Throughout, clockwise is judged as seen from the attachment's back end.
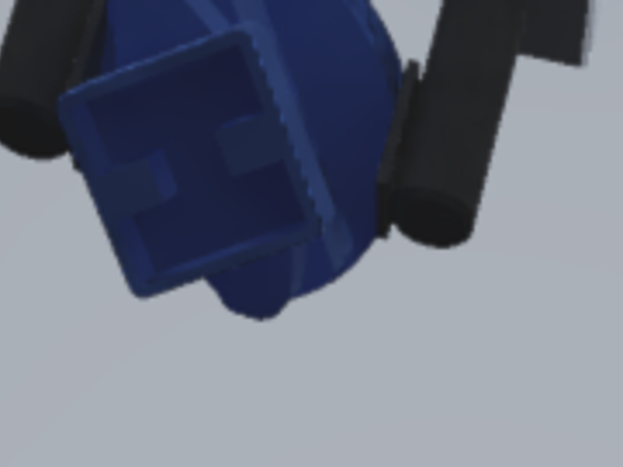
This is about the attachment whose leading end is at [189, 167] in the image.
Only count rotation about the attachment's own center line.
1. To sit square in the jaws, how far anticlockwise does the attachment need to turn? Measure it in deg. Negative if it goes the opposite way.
31
